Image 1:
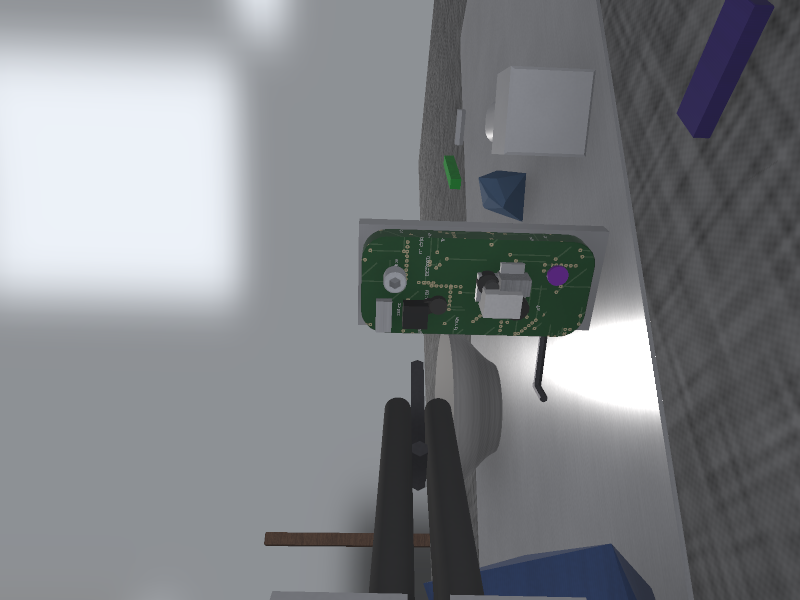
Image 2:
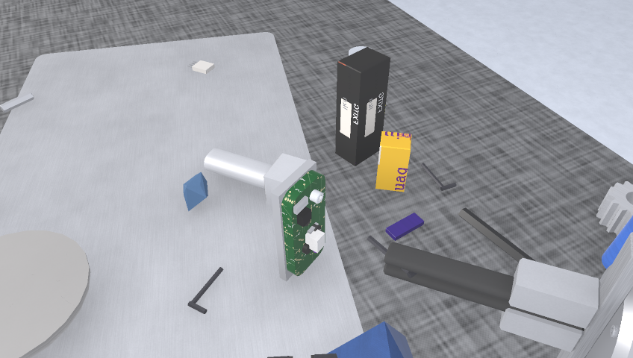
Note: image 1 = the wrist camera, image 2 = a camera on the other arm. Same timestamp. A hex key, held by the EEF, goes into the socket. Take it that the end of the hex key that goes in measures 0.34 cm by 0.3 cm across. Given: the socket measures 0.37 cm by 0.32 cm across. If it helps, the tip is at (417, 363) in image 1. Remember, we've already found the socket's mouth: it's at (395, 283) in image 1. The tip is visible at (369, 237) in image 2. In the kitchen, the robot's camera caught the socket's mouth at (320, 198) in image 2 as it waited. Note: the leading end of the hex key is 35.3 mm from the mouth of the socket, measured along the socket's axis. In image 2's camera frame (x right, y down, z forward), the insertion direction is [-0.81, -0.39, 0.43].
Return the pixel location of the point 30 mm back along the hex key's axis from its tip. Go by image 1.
(418, 475)

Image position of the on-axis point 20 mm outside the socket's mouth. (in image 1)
(396, 314)

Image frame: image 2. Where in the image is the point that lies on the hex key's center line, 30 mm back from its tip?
(410, 272)

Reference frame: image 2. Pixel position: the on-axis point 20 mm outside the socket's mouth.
(350, 213)

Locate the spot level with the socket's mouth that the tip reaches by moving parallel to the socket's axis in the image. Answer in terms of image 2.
(315, 210)

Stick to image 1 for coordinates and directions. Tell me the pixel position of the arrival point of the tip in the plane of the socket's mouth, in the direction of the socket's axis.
(411, 300)

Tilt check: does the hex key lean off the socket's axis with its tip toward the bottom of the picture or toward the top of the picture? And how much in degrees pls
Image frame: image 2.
Up, 12°

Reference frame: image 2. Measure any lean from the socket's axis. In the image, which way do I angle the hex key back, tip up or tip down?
Tip down

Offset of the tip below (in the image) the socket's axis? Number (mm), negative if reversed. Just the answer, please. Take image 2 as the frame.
7

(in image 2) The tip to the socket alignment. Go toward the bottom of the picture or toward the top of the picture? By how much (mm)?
Up, 7 mm

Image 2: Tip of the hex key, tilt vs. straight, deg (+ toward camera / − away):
-12°

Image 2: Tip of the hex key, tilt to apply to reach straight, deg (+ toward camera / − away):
12°

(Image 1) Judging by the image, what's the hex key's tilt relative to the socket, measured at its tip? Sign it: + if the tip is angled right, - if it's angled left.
3°

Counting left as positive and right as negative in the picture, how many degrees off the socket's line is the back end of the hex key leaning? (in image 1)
3°
